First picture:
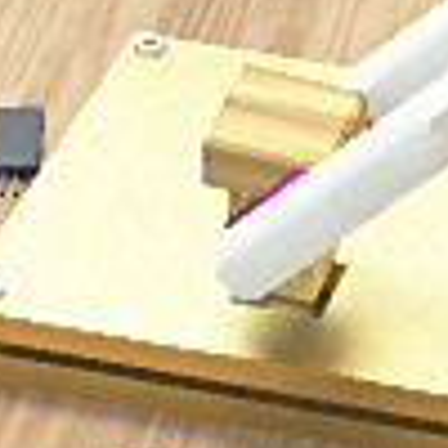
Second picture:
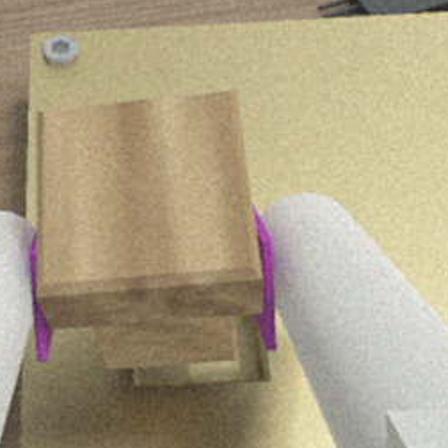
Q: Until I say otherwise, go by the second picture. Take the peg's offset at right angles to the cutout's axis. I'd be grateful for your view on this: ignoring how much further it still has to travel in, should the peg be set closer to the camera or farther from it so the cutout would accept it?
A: farther

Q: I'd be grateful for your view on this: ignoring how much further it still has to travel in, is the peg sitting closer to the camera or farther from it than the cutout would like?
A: closer

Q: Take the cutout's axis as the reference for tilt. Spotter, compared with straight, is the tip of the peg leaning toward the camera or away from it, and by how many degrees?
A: Away from the camera, 5.8°

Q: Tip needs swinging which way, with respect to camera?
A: Toward the camera.

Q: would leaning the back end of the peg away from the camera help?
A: yes

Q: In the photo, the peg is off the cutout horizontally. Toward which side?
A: The left side

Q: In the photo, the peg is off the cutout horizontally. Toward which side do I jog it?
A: The right side

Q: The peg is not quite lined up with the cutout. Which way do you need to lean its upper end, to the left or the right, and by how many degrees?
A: To the right, 5.1°
